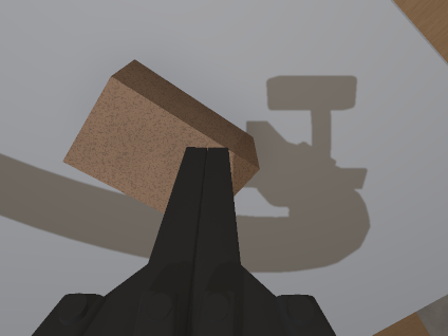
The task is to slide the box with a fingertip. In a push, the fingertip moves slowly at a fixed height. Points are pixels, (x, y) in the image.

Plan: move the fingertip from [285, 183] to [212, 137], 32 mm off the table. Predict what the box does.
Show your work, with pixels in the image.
In the image, it goes mostly left.
The center of mass is at [168, 148]. Projected to the push's height, it's at [166, 154].
The push's line passes above the center of mass.
Pushing left, above the center of mass, turns it counterclockwise.
Answer: It slides, and turns counterclockwise by about 20° (seen from above).
